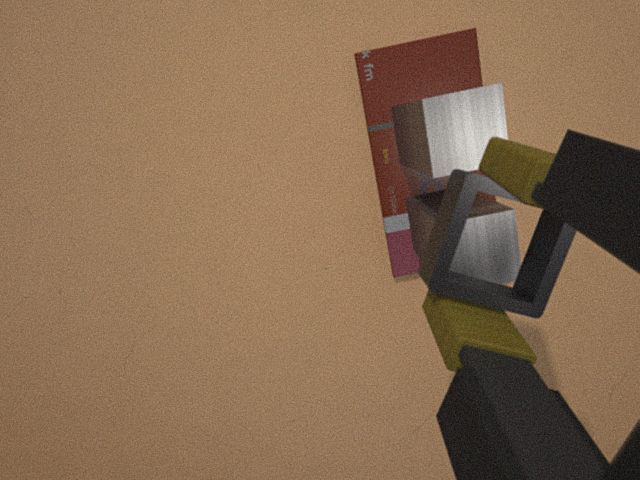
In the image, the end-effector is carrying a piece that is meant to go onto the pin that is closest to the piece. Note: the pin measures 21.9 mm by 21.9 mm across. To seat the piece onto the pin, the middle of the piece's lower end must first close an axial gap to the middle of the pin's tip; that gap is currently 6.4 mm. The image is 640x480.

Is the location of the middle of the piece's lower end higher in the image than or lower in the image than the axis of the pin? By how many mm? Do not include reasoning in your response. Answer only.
Higher, 6.2 mm
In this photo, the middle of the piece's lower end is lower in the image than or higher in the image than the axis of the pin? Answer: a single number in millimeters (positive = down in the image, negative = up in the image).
-6.2
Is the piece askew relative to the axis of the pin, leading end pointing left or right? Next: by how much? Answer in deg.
0°
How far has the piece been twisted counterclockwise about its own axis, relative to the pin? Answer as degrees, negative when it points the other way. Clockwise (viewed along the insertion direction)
-27
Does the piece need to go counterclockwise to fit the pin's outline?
Yes
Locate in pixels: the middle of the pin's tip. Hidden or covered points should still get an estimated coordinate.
(482, 252)
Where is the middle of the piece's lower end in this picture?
(487, 237)
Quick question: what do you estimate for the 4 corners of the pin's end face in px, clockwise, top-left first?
(440, 224), (515, 209), (522, 279), (450, 294)
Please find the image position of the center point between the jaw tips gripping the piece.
(486, 236)
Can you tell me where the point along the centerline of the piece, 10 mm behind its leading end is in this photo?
(501, 246)
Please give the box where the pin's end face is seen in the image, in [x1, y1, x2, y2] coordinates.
[440, 209, 522, 294]
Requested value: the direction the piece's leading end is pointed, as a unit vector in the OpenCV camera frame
[-0.02, -0.24, 0.97]
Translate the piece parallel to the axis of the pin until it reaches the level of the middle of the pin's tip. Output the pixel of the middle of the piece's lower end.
(479, 232)
